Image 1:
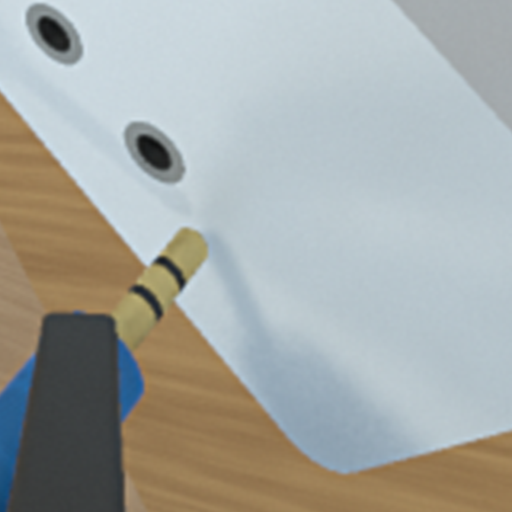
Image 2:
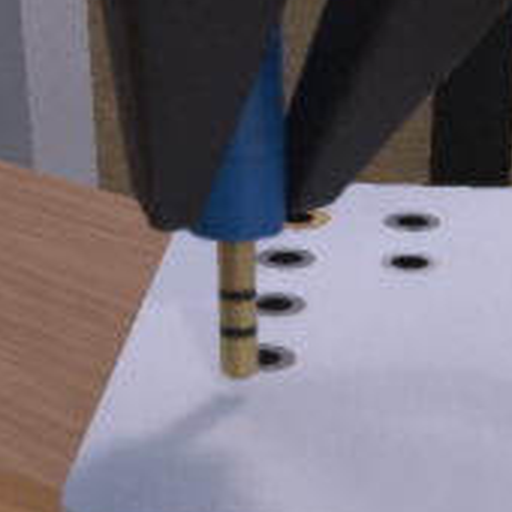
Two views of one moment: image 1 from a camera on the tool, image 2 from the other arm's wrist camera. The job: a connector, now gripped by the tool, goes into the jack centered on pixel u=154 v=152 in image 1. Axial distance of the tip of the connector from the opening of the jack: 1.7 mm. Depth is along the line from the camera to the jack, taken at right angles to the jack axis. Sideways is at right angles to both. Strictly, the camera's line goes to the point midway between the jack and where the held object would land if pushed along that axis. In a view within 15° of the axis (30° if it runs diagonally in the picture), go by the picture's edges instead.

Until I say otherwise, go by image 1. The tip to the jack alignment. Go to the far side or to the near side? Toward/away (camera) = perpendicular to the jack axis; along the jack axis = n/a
Near side

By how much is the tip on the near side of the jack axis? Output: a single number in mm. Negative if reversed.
-3
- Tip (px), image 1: (196, 239)
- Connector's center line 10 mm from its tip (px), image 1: (131, 321)
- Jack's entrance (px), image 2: (261, 358)
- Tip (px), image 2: (239, 375)
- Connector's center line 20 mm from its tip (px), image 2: (234, 160)
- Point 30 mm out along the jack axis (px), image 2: (259, 44)
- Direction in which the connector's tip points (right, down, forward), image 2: [0.00, 0.87, 0.50]
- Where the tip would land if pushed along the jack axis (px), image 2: (239, 391)
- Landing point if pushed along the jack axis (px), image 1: (206, 225)
